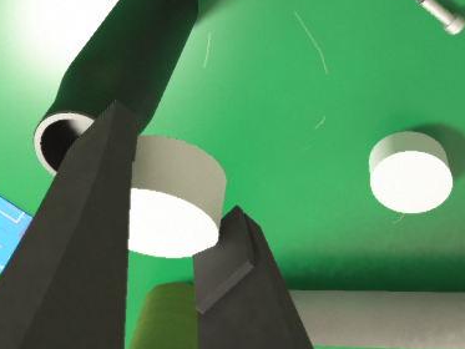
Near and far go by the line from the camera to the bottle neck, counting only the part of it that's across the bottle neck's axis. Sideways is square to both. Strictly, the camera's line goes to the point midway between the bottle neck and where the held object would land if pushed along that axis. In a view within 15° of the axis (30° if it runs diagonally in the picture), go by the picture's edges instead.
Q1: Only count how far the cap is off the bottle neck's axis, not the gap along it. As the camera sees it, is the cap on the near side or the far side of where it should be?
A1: the near side
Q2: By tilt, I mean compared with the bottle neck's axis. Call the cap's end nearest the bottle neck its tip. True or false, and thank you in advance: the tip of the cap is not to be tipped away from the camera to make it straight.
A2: False
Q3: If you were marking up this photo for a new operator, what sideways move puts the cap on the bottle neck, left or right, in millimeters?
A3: Left, 24 mm
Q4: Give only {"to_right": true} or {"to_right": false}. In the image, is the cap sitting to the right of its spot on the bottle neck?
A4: {"to_right": true}
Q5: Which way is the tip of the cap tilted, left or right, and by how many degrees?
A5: Left, 9 degrees
